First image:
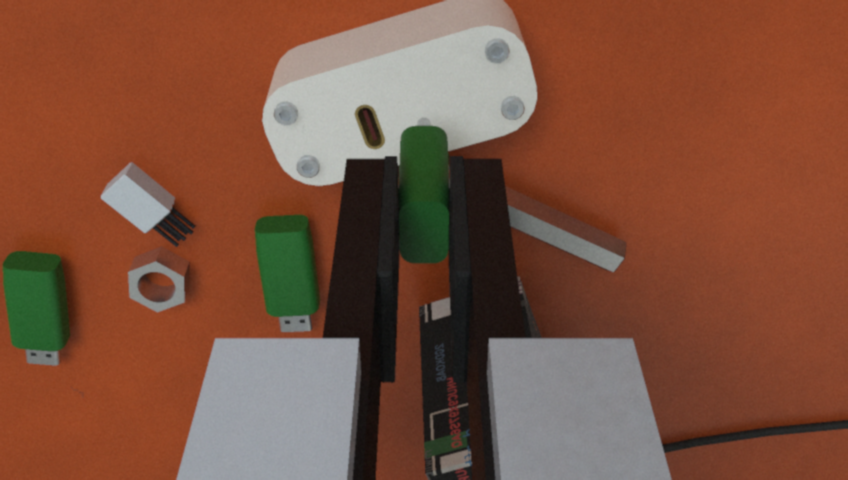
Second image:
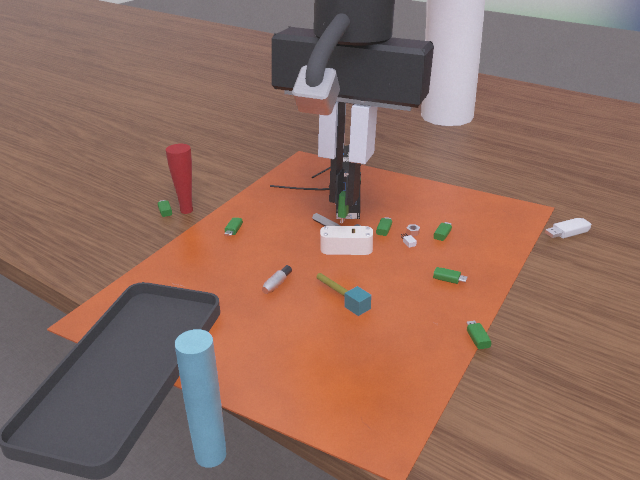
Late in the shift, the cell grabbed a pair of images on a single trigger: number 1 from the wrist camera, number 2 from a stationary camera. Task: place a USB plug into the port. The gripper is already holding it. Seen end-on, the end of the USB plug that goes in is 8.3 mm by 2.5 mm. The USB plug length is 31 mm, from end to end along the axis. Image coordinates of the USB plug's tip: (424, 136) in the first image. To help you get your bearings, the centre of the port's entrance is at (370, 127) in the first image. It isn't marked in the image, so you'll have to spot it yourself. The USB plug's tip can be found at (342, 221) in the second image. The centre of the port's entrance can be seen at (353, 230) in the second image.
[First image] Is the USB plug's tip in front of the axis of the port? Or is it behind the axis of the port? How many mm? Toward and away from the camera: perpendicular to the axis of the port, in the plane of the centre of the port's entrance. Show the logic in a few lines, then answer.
The first image: tip at (424, 136), port at (370, 127)
The second image: tip at (342, 221), port at (353, 230)
Let g be the gap along the axis, d the offset away from the first image's camera, and s the offset to the right in the first image
s ≈ 10.3 mm
In the first image it looks 1.1 mm out along the axis: 0.43 g + 0.9 d - 0.06 s = 1.1
In the second image it looks 9.3 mm out along the axis: 0.86 g + 0.49 d + 0.15 s = 9.3
Solving: g = 10.9 mm, d = -3.3 mm
Answer: 3.3 mm in front

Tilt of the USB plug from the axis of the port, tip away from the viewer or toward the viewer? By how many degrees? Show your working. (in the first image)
If it were straight, the USB plug would be seen about 26° from end-on
It's seen about 30° from end-on
Its rear end leans 30 - 26 = 4° away from the viewer, so its tip points toward the viewer
Answer: 4° toward

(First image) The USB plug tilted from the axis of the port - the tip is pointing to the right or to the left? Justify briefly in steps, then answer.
Tip at (424, 136)
30 mm back along its center line: (424, 230)
If it were straight, that would be at (429, 220)
The difference has a component of 5.1 px to the left
At about 6.34 px/mm, that's 5.1 / 6.34 = 0.8 mm
Its rear end leans asin(0.8 / 30) = 2° that way, so its tip points to the right
Answer: right

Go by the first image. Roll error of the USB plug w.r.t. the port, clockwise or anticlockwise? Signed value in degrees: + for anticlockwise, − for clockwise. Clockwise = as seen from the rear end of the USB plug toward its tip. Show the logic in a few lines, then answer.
Across its tip, its midline runs from (417, 136) to (430, 136)
Matched to the port, that would run from (417, 138) to (430, 134)
So it's rolled about 17° clockwise
Answer: -17
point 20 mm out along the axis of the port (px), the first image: (367, 175)
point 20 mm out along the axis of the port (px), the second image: (353, 213)
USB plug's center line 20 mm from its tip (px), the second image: (343, 203)
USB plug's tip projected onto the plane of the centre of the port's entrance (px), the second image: (342, 230)
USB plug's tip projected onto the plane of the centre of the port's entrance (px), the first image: (422, 111)

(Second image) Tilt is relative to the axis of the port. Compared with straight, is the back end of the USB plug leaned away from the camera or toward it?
Away from the camera
